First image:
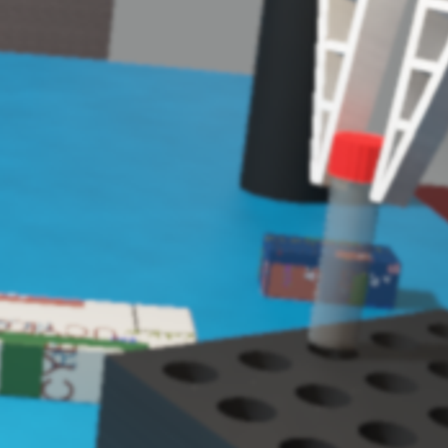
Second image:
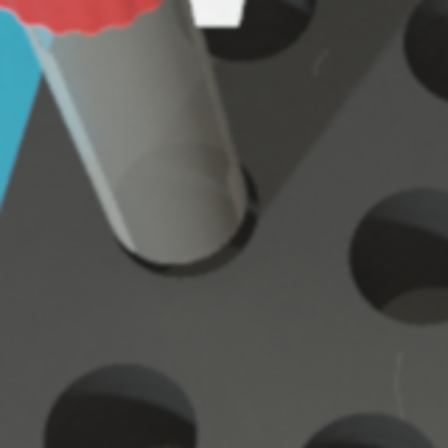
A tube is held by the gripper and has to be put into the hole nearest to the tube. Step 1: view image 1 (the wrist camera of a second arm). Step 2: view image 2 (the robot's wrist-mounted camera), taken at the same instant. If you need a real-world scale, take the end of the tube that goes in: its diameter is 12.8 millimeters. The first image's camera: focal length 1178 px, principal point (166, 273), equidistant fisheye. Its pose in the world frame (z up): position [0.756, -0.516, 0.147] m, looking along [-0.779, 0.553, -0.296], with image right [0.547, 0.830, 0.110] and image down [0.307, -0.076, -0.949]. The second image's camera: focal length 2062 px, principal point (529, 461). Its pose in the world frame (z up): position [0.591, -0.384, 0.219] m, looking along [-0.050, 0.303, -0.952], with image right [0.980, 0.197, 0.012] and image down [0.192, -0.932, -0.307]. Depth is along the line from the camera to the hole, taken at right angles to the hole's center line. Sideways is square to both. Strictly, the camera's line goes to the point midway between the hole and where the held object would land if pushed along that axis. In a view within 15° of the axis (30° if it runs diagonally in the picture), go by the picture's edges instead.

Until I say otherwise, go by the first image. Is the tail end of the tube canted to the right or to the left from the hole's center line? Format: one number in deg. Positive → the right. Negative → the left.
-0.1
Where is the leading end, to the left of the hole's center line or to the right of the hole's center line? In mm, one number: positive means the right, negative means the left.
-0.5
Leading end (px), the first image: (332, 343)
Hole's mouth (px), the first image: (332, 350)
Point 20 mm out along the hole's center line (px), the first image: (344, 279)
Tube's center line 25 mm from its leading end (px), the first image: (346, 253)
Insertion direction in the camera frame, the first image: [-0.11, 0.95, 0.30]
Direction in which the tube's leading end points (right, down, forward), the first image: [-0.11, 0.95, 0.30]
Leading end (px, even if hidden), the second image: (178, 204)
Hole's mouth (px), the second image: (184, 209)
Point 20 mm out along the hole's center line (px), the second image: (150, 109)
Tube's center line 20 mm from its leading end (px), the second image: (142, 103)
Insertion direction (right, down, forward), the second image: [-0.01, 0.31, 0.95]
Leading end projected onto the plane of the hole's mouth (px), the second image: (181, 213)
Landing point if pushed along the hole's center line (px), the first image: (331, 350)
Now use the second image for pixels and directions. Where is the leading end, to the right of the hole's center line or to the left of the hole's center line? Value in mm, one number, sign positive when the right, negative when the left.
-0.4
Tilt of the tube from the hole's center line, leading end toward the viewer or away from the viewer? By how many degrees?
0.2 deg away
